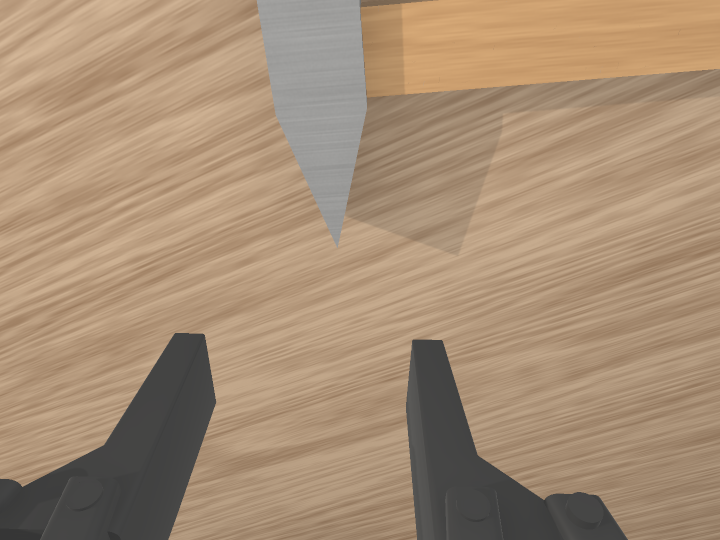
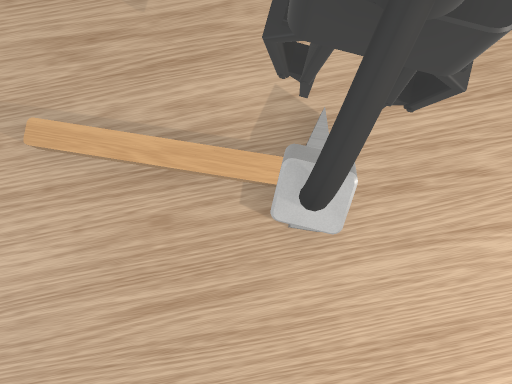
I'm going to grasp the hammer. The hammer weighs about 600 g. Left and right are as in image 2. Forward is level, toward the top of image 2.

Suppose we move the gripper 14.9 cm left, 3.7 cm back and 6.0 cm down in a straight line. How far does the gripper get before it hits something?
All the way
